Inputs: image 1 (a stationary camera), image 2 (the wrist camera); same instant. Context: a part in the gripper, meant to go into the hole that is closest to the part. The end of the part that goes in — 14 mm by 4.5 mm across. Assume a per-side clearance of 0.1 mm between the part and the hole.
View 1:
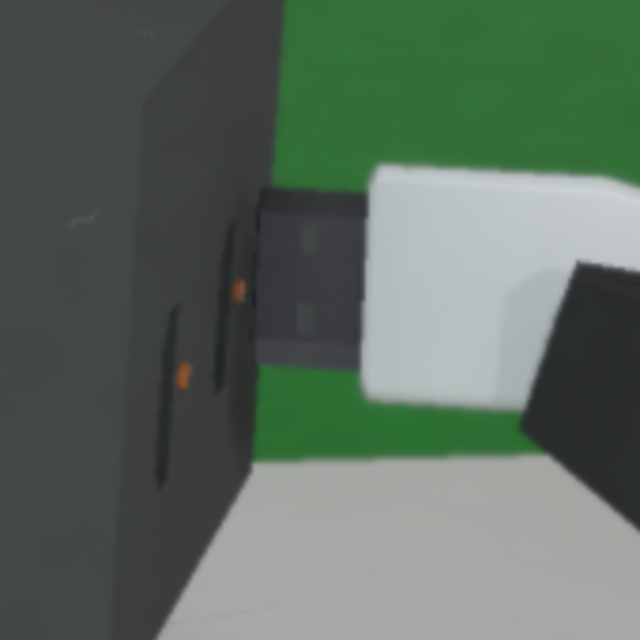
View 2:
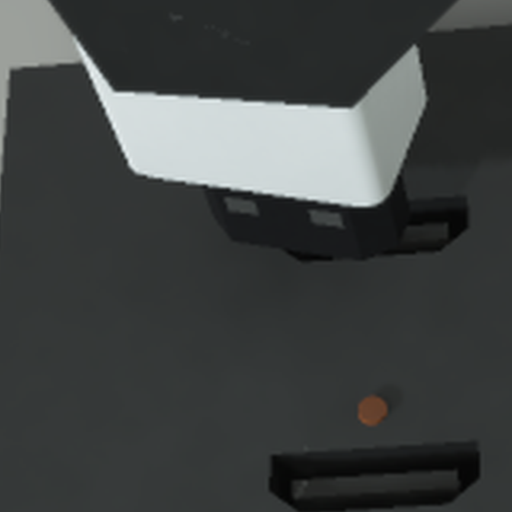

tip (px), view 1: [257, 275]
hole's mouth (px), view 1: [223, 311]
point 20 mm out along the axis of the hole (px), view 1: [473, 348]
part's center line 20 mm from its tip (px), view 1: [513, 291]
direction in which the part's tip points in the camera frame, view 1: [-0.97, -0.03, 0.24]
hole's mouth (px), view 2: [369, 229]
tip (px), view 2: [307, 228]
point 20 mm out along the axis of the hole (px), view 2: [331, 24]
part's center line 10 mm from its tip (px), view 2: [275, 125]
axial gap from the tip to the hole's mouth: 2.8 mm
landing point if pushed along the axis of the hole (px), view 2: [313, 253]
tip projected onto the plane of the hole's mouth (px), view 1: [222, 270]
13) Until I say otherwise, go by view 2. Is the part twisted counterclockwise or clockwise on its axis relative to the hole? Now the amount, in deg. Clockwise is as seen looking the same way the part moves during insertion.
clockwise, 19°
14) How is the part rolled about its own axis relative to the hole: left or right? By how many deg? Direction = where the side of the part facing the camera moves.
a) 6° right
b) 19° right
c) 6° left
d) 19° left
d
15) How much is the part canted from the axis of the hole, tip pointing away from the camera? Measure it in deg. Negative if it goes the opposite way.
-4
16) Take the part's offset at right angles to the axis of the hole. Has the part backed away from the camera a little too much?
No
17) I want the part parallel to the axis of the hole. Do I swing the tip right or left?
left
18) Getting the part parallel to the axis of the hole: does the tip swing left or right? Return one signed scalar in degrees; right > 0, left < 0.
-3
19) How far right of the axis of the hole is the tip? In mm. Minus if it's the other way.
-4.3
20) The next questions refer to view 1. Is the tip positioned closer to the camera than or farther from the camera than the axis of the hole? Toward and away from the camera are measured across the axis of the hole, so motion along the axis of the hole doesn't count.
closer
